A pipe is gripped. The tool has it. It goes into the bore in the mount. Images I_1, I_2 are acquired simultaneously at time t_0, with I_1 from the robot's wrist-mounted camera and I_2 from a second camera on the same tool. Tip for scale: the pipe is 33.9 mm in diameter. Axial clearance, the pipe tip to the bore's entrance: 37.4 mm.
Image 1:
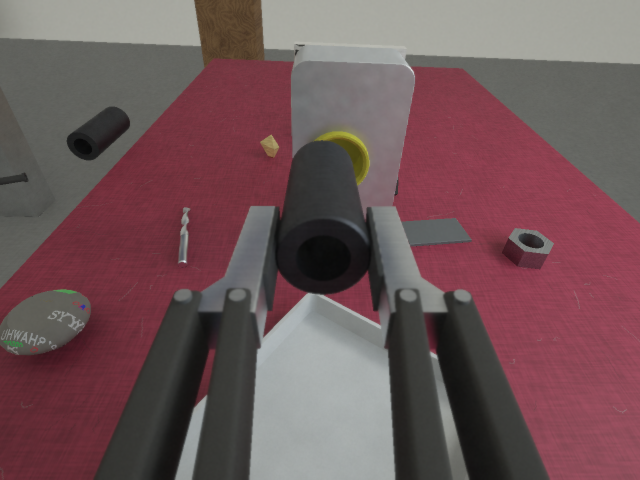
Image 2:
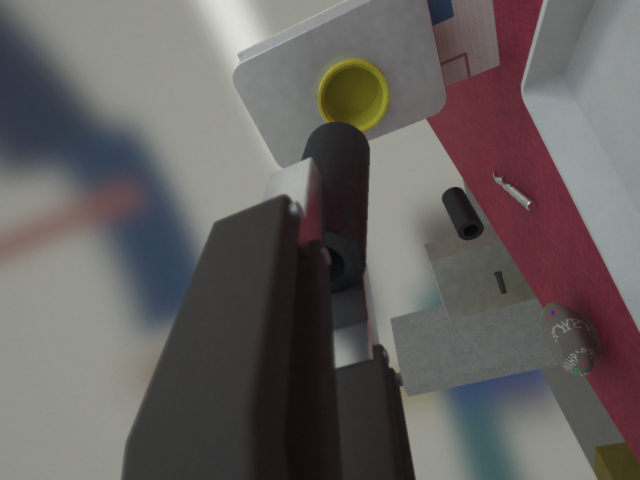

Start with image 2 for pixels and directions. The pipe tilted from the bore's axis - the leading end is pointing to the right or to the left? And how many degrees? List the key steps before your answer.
Leading end at [337, 152]
50 mm back along its center line: [327, 208]
If it were straight, that would be at [341, 204]
The difference has a component of 14.5 px to the left
At about 2.39 px/mm, that's 14.5 / 2.39 = 6.1 mm
Its back end leans asin(6.1 / 50) = 7° that way, so its leading end points to the right
Final answer: 7 deg right
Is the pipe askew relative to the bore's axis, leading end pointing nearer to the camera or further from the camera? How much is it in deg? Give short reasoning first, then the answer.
Leading end at [337, 152]
50 mm back along its center line: [327, 208]
If it were straight, that would be at [341, 204]
The difference has a component of 2.8 px further from the camera
At about 2.02 px/mm, that's 2.8 / 2.02 = 1.4 mm
Its back end leans asin(1.4 / 50) = 2° that way, so its leading end points nearer to the camera
Final answer: 2 deg nearer
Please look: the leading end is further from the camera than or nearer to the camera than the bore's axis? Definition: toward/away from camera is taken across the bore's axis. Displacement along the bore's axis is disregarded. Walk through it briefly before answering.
Image 2: leading end at [337, 152], bore at [353, 99]
Image 1: leading end at [321, 171], bore at [337, 165]
Let g be the gap along the axis, d the offset away from image 2's camera, and s the offset to the right in image 2
s ≈ -12.7 mm
In image 2 it looks 23.3 mm out along the axis: 0.31 g + 0.95 d + 0.09 s = 23.3
In image 1 it looks 2.5 mm out along the axis: 0.46 g - 0.31 d + 0.83 s = 2.5
Solving: g = 37.5 mm, d = 13.5 mm
Final answer: Further
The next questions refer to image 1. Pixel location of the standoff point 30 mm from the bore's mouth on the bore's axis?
[338, 189]
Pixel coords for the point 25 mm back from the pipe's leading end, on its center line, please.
[322, 190]
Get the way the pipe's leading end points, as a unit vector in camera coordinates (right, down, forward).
[-0.01, -0.52, 0.85]
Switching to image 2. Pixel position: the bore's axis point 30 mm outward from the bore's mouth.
[357, 118]
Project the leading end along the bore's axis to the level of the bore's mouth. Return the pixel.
[335, 126]
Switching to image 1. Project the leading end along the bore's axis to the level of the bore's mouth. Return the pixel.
[321, 142]
